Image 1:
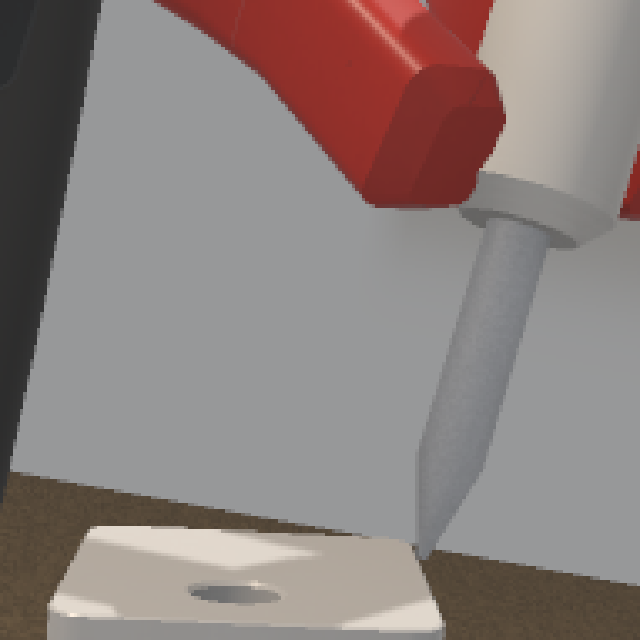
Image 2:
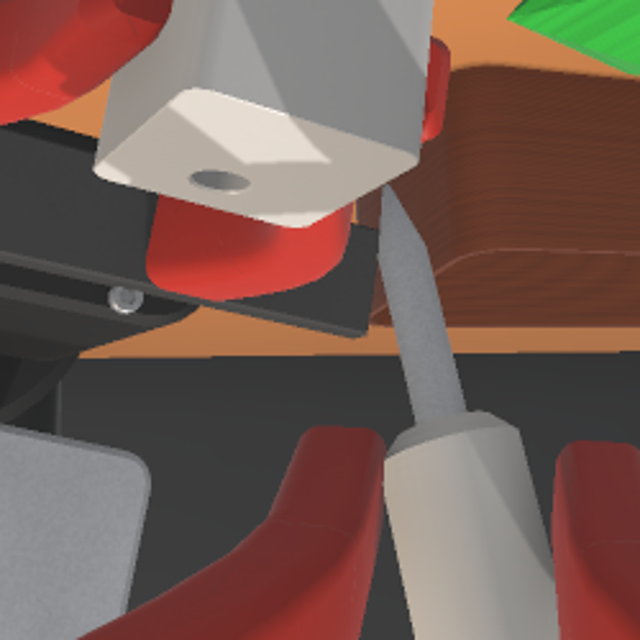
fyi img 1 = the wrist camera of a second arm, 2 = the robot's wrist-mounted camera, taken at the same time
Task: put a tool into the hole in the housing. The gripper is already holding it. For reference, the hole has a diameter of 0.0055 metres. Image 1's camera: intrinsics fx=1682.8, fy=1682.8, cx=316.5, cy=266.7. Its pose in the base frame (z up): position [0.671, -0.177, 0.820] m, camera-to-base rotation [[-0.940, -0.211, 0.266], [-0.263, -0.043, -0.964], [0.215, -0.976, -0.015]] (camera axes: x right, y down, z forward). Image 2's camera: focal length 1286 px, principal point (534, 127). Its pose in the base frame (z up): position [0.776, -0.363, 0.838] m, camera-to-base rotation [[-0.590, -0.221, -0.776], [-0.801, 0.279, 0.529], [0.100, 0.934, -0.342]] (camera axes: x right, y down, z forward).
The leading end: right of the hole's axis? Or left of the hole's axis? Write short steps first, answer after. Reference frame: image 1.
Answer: Leading end at (421, 558), hole at (236, 591)
Gap along the axis ≈ 0.3 mm
Pushed straight in, it lands at (420, 562)
Its miss has a component of 181.7 px right
Scale that way ≈ 15.87 px/mm
Offset = 181.7 / 15.87 = 11.4 mm
Answer: right
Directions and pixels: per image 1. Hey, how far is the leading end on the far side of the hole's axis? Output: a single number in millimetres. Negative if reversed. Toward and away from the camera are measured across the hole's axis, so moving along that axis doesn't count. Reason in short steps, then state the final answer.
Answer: Image 1: leading end at (421, 558), hole at (236, 591)
Image 2: leading end at (386, 186), hole at (220, 182)
Let g be the gap along the axis, d the offset away from image 1's camera, and s the offset to the right in image 1
s ≈ 11.5 mm
In image 1 it looks 2.7 mm out along the axis: 0.97 g + 0.23 d - 0.01 s = 2.7
In image 2 it looks -1.8 mm out along the axis: 0.93 g - 0.33 d + 0.14 s = -1.8
Solving: g = 0.3 mm, d = 11.1 mm
Answer: 11.1
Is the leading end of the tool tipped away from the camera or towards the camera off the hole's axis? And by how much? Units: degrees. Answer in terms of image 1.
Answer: towards, 11°
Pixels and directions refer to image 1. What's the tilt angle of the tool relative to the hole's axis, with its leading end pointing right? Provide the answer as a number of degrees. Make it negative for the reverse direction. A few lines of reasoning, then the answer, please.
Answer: Leading end at (421, 558)
30 mm back along its center line: (546, 136)
If it were straight, that would be at (446, 105)
The difference has a component of 108.2 px right
At about 14.92 px/mm, that's 108.2 / 14.92 = 7.3 mm
Its back end leans asin(7.3 / 30) = 14° that way, so its leading end points left
Answer: -14
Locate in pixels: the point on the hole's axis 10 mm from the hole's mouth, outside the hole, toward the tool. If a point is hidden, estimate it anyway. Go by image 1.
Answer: (245, 425)
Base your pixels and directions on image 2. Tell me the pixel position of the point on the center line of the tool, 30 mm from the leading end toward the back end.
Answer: (462, 505)
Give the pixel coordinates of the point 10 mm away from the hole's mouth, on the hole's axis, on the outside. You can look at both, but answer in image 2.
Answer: (204, 283)
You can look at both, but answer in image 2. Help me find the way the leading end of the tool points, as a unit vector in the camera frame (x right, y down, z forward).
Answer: [-0.26, -0.88, 0.39]
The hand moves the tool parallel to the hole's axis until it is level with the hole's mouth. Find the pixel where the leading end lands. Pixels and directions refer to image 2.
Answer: (386, 183)
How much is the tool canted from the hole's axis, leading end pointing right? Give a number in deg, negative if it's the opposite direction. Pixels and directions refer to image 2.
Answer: -17
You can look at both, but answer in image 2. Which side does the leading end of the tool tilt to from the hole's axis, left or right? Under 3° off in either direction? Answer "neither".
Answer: left
